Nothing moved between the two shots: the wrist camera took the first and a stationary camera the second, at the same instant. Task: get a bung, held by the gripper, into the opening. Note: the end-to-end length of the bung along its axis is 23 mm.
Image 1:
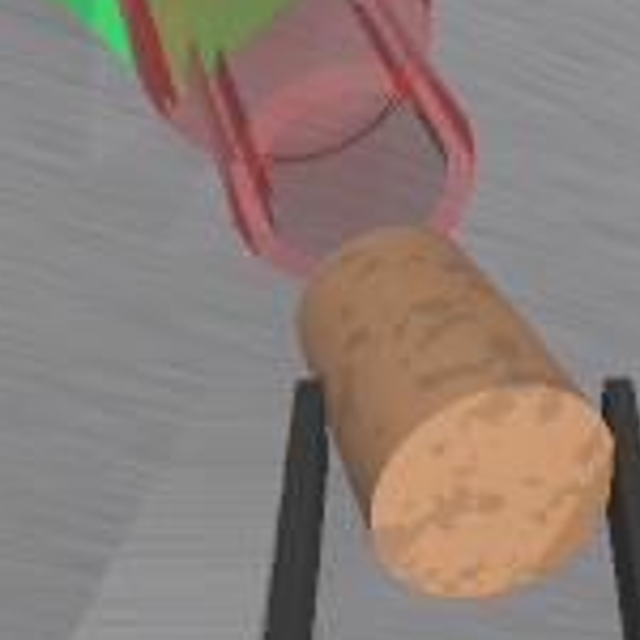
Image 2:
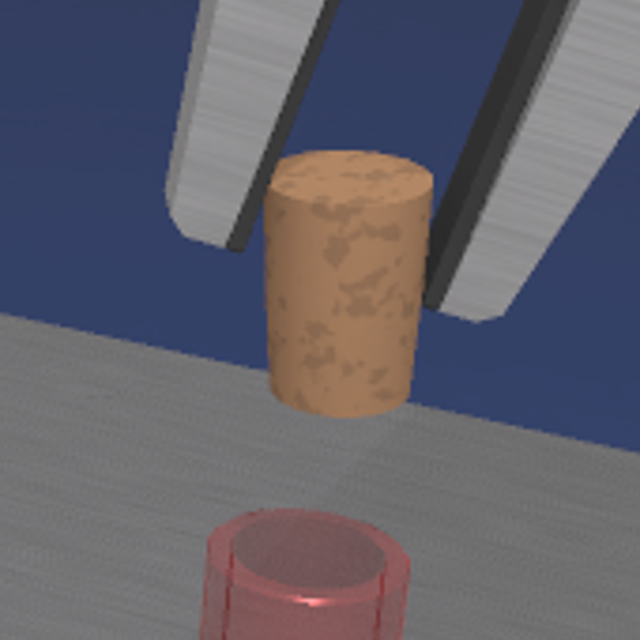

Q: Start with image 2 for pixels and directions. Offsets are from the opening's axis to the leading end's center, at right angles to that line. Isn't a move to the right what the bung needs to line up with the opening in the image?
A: No
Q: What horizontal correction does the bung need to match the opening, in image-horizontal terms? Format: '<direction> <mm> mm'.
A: left 1.4 mm
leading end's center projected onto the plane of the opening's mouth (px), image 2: [322, 548]
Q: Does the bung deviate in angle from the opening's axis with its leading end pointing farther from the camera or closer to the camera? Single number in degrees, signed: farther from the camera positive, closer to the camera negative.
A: 2
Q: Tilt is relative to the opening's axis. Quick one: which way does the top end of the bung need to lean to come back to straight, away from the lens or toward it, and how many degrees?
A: Away from the lens, 2°
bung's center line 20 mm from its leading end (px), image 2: [346, 208]
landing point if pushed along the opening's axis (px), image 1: [336, 190]
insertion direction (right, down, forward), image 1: [-0.27, -0.52, 0.81]
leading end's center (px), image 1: [388, 309]
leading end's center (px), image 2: [339, 387]
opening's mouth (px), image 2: [308, 552]
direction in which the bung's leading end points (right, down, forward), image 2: [0.01, 0.93, 0.37]
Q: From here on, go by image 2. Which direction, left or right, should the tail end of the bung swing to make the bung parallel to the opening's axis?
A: right
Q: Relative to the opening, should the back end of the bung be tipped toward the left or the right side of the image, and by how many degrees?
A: Toward the right side, 3 degrees
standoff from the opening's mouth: 18.9 mm
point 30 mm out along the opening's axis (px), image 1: [448, 381]
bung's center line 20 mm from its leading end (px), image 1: [478, 464]
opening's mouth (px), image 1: [354, 179]
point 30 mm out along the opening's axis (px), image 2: [335, 290]
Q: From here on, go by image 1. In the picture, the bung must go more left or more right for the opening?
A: More right
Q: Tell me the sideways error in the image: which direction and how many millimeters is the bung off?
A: Left, 1.8 mm
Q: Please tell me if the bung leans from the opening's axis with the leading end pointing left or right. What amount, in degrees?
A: left, 4°
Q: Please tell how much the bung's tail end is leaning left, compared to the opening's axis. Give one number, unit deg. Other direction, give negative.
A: -4
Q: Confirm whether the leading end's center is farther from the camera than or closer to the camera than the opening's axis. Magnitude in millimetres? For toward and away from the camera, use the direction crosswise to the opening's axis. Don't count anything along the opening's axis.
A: farther, 0.2 mm
